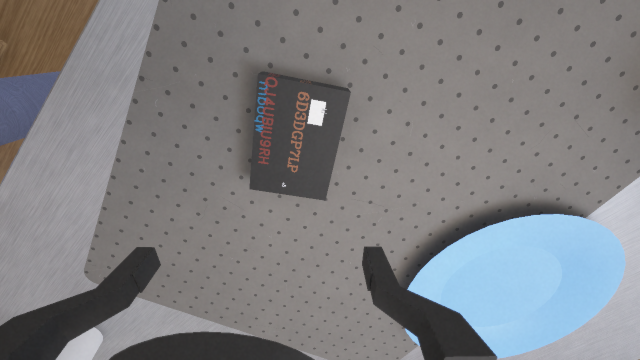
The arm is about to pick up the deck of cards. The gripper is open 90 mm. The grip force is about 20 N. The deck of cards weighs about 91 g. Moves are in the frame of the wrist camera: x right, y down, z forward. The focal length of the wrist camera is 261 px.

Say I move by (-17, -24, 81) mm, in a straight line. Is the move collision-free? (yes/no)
yes
